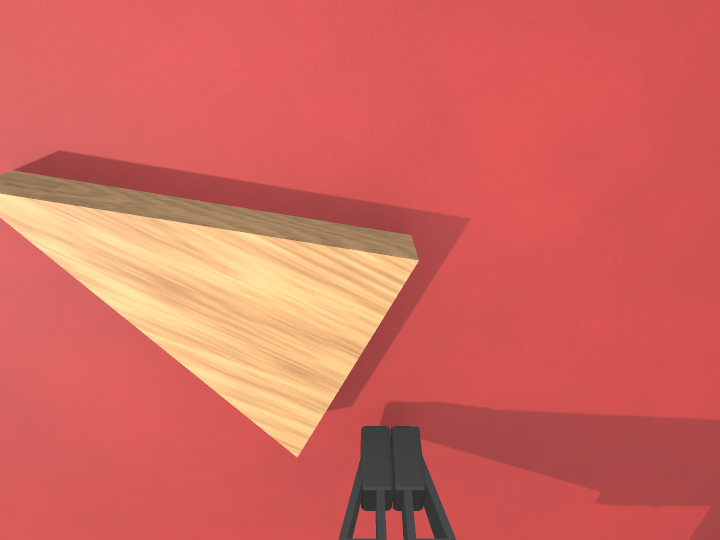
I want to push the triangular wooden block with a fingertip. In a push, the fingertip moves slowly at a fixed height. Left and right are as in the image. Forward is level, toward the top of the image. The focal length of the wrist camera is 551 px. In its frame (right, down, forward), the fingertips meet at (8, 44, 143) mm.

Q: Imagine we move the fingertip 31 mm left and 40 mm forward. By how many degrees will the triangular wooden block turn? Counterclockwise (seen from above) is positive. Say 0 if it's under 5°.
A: 0

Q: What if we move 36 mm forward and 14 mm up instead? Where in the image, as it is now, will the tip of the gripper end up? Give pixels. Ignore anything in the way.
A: (396, 345)
